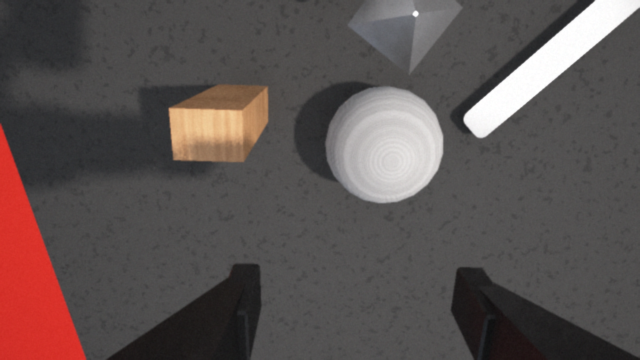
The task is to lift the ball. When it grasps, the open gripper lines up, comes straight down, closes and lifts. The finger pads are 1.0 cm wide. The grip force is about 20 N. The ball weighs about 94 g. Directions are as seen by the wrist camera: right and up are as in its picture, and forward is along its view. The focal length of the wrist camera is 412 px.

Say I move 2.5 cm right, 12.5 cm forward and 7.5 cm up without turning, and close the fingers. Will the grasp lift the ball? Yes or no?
No
